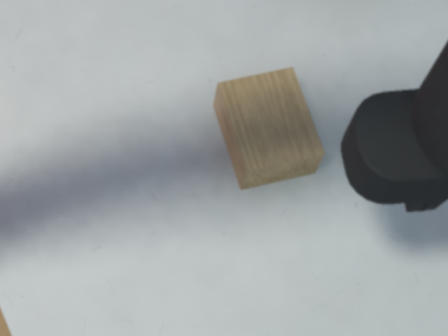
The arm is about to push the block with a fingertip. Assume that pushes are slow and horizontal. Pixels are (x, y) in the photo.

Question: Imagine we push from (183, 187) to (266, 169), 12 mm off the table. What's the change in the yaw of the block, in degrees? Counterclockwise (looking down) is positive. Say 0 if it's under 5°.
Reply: 29
